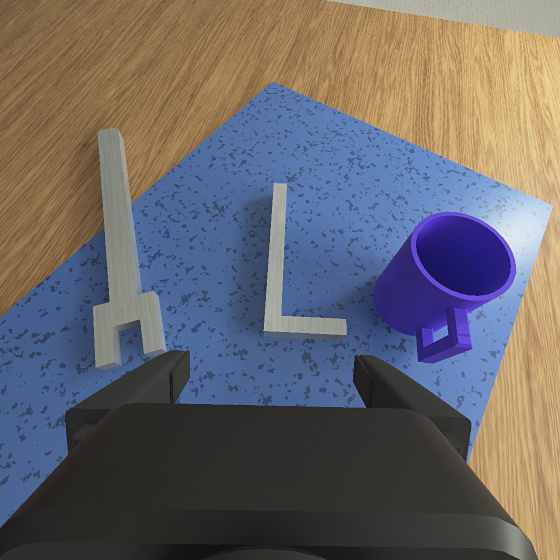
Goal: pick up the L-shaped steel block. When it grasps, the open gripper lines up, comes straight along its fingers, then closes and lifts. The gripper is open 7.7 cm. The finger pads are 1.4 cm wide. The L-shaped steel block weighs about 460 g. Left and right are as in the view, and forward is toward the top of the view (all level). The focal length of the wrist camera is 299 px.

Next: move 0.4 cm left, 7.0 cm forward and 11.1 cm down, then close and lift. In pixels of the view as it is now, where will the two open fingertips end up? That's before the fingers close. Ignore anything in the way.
(225, 307) and (310, 309)

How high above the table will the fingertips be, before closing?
0.7 cm

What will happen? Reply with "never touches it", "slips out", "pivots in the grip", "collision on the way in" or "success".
collision on the way in
